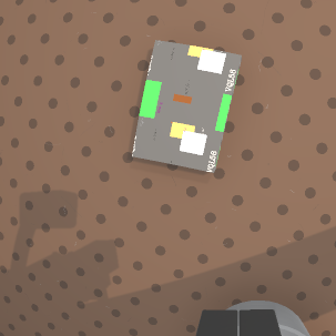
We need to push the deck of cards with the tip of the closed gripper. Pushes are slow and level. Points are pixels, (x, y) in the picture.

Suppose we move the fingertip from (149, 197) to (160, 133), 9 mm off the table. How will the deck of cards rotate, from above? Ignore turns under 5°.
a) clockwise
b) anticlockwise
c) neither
a
